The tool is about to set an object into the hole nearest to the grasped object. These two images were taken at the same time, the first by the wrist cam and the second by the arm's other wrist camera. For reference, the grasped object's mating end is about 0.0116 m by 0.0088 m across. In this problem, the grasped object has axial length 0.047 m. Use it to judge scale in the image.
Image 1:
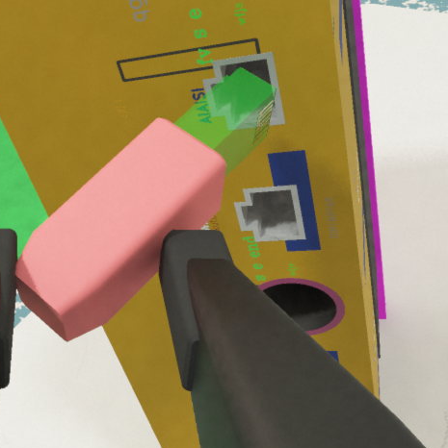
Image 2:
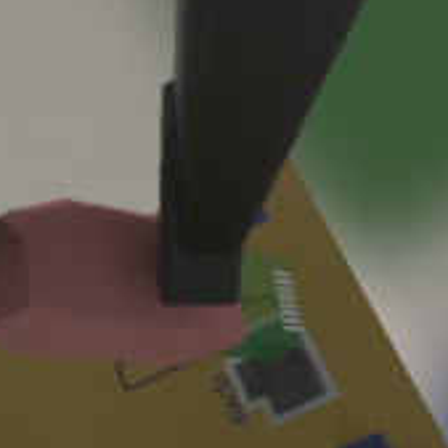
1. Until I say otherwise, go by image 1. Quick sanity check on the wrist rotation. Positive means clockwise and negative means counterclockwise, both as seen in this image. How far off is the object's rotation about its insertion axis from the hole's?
20°

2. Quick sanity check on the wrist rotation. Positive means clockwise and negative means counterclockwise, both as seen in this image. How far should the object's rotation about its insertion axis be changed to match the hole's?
-20°

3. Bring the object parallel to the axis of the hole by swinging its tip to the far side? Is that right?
Yes

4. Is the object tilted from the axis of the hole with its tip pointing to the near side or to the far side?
Near side

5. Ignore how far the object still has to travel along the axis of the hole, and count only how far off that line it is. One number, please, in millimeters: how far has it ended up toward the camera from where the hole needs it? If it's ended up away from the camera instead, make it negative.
+4.2 mm

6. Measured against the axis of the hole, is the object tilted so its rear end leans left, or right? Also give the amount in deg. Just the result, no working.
33° left

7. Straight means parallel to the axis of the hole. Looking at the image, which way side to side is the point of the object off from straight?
Right
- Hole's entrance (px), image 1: (249, 93)
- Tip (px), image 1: (254, 101)
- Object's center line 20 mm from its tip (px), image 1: (168, 184)
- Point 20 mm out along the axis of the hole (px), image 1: (239, 175)
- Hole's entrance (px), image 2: (283, 364)
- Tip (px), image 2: (277, 309)
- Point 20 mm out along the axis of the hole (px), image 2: (260, 299)
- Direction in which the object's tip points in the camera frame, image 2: [0.69, 0.12, 0.72]
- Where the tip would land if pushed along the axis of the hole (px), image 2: (284, 334)
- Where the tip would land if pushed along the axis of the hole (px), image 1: (258, 72)
